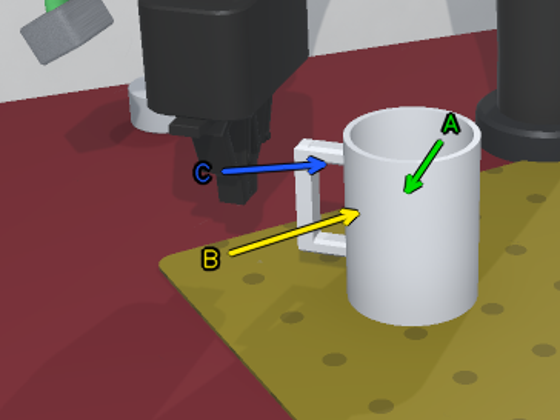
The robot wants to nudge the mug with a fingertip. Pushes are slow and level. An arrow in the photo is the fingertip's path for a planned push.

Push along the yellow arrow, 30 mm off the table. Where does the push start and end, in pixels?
From [231, 253] to [355, 213]

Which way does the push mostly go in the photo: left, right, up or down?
right

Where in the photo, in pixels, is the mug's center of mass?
[400, 223]

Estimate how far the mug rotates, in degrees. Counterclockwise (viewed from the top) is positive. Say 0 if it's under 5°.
-43
